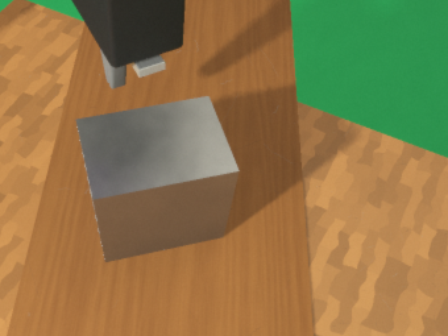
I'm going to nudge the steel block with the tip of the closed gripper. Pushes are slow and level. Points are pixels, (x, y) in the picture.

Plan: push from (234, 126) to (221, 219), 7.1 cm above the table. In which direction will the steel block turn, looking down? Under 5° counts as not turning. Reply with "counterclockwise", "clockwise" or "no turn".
clockwise
